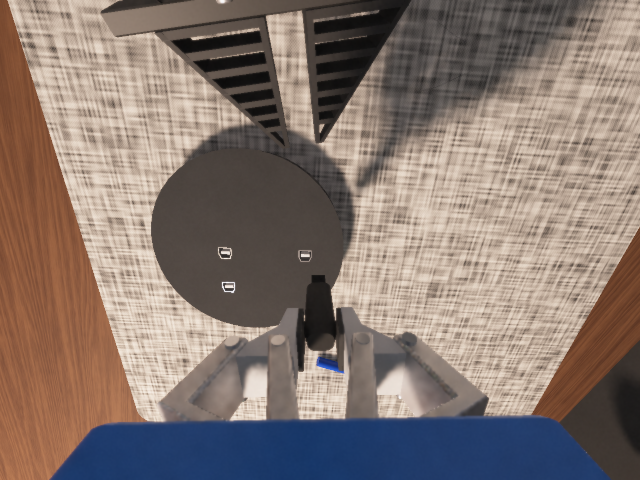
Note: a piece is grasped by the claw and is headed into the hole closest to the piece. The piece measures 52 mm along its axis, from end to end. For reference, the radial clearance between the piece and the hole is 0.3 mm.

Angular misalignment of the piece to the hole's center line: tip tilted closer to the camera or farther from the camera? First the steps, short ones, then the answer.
Tip at [318, 280]
50 mm back along its center line: [320, 338]
If it were straight, that would be at [319, 342]
The difference has a component of 4.2 px closer to the camera
At about 1.98 px/mm, that's 4.2 / 1.98 = 2.1 mm
Its rear end leans asin(2.1 / 50) = 2° that way, so its tip points farther from the camera
Answer: Farther
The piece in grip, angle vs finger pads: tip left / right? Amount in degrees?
Left, 1°
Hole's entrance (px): [305, 256]
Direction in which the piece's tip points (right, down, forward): [-0.01, -0.31, 0.95]
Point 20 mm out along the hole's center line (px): [303, 268]
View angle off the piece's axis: 27°
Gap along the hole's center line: 34.8 mm
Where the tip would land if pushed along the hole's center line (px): [317, 257]
